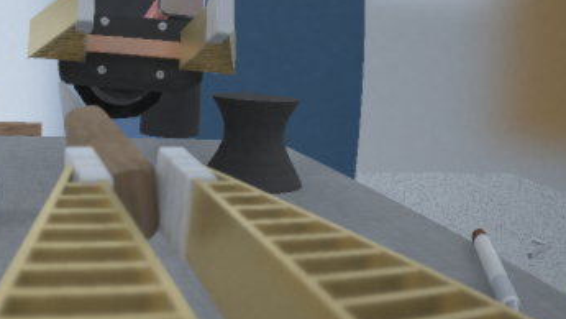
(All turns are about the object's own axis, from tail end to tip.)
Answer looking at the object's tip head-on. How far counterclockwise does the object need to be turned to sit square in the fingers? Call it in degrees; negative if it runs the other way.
11
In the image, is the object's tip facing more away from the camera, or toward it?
Away
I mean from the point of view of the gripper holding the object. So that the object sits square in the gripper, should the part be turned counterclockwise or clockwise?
Clockwise
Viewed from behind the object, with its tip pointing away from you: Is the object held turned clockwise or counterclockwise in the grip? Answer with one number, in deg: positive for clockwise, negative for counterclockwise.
-11
